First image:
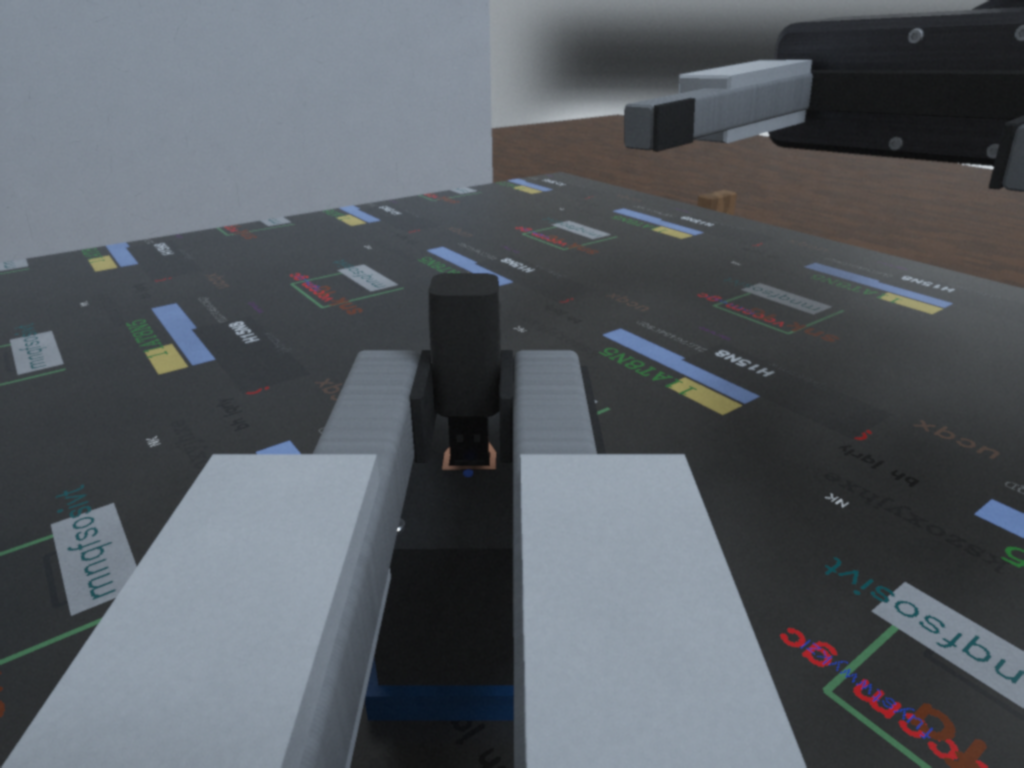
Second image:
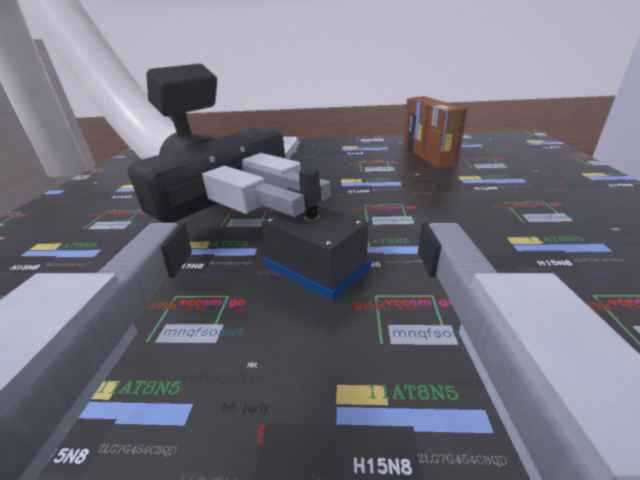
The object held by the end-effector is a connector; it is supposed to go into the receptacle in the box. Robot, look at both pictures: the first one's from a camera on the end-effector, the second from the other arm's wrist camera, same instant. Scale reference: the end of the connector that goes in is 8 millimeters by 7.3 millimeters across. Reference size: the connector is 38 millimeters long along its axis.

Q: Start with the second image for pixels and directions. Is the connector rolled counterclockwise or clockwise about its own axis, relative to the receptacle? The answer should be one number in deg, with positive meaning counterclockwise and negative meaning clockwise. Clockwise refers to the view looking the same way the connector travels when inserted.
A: 0
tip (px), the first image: x=470, y=451
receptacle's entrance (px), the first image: x=470, y=455
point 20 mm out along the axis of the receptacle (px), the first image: x=466, y=372
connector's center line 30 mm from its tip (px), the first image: x=465, y=321
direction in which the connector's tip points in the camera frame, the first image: [0.00, 0.88, 0.48]
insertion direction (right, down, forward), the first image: [0.00, 0.88, 0.48]
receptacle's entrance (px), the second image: x=312, y=217
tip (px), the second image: x=312, y=215
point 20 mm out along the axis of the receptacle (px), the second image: x=310, y=194
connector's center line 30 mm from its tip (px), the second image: x=309, y=181
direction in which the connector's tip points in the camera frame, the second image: [0.05, 0.85, 0.53]
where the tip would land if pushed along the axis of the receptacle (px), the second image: x=312, y=217
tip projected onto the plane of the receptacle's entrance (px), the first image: x=470, y=455
